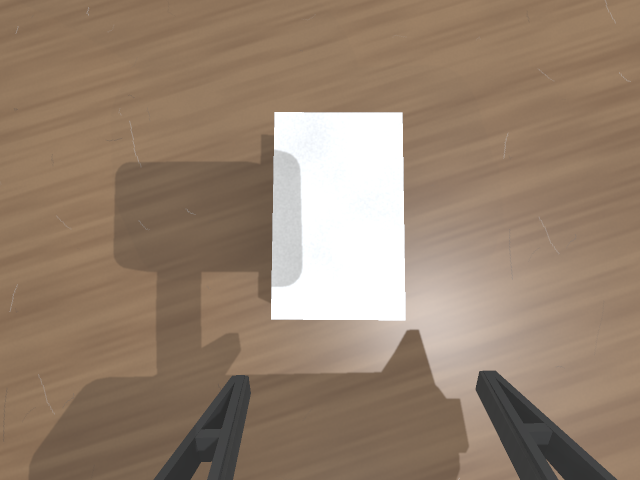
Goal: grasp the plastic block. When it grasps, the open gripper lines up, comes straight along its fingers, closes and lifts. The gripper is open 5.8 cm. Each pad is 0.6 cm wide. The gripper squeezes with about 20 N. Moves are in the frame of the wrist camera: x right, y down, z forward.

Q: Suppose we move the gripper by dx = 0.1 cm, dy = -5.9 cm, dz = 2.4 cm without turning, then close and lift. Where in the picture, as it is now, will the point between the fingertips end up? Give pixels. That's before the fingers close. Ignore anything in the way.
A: (356, 169)

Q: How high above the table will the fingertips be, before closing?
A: 1.5 cm

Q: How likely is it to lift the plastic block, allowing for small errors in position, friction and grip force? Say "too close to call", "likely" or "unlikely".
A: likely

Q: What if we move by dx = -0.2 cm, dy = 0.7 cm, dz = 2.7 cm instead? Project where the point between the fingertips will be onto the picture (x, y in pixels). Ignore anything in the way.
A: (346, 370)

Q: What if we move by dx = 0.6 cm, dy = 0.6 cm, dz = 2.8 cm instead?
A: (370, 366)

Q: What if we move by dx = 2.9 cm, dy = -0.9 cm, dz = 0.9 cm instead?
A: (461, 337)
